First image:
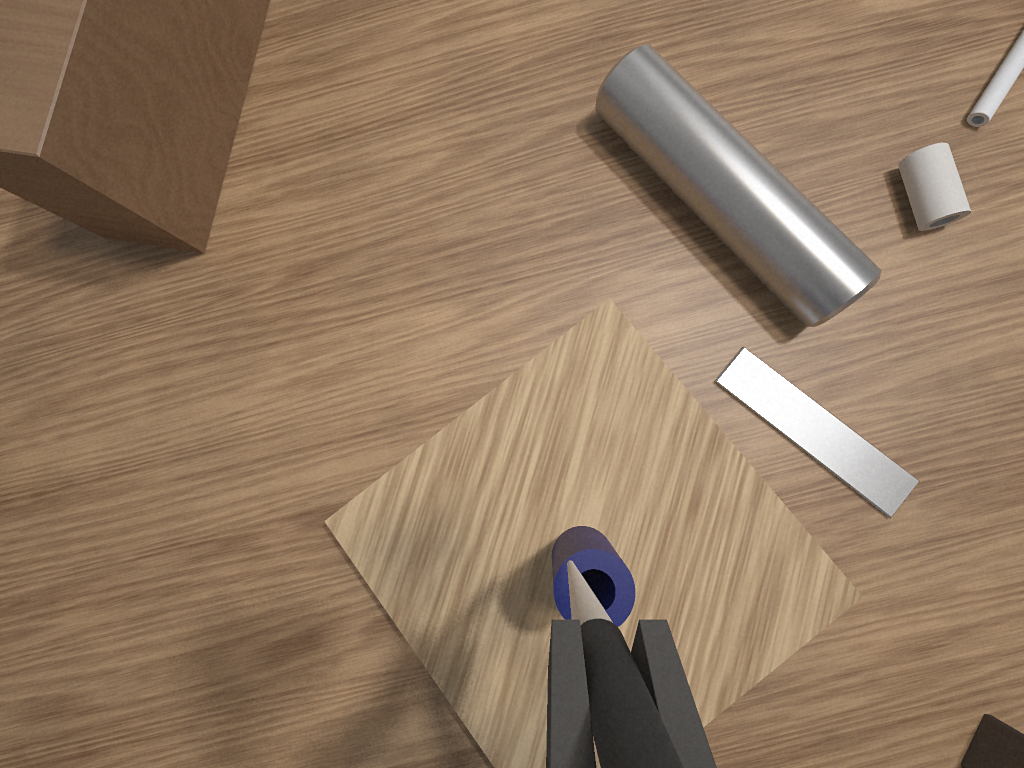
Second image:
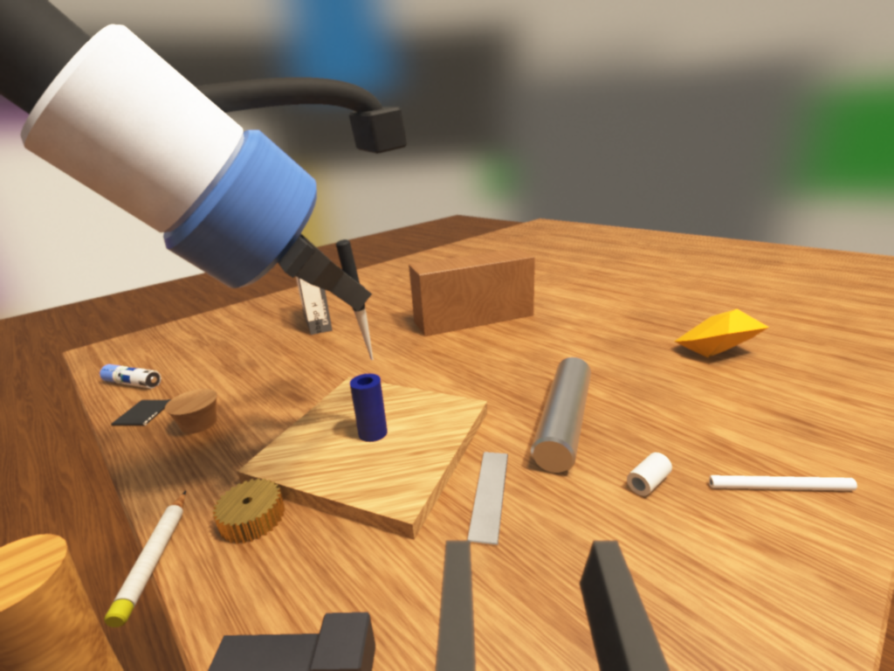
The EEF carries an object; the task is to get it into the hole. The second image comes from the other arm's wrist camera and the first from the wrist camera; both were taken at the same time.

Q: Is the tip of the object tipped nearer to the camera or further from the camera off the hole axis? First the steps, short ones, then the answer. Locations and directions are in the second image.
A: Tip at (372, 359)
50 mm back along its center line: (357, 300)
If it were straight, that would be at (362, 296)
The difference has a component of 2.1 px nearer to the camera
At about 0.46 px/mm, that's 2.1 / 0.46 = 4.6 mm
Its tail end leans asin(4.6 / 50) = 5° that way, so its tip points further from the camera
=> Further

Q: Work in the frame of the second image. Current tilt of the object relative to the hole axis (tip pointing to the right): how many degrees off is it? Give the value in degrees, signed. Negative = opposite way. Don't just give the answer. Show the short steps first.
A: Tip at (372, 359)
50 mm back along its center line: (357, 300)
If it were straight, that would be at (362, 296)
The difference has a component of 6.3 px to the left
At about 1.45 px/mm, that's 6.3 / 1.45 = 4.3 mm
Its tail end leans asin(4.3 / 50) = 5° that way, so its tip points to the right
=> 5

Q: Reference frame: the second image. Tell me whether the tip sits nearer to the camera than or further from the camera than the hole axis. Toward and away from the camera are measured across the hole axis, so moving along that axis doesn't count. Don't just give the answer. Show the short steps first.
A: The second image: tip at (372, 359), hole at (365, 380)
The first image: tip at (570, 563), hole at (594, 591)
Let g be the gap along the axis, d the offset away from the second image's camera, and s the offset to the right in the second image
s ≈ 7.3 mm
In the second image it looks 14.9 mm out along the axis: 0.88 g + 0.48 d - 0.01 s = 14.9
In the first image it looks -3.6 mm across the axis (right is positive): -0.82 d + 0.57 s = -3.6
Solving: g = 11.9 mm, d = 9.5 mm
=> Further
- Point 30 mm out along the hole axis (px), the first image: (606, 626)
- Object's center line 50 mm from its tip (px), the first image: (604, 661)
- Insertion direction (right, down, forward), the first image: [0.06, 0.13, 0.99]
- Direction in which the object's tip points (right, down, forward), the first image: [0.00, 0.02, 1.00]
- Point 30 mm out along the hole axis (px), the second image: (359, 344)
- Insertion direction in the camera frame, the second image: [0.06, 0.91, 0.41]
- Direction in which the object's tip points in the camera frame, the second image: [0.12, 0.85, 0.51]
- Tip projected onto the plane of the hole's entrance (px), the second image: (374, 373)
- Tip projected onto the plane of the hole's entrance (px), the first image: (568, 555)
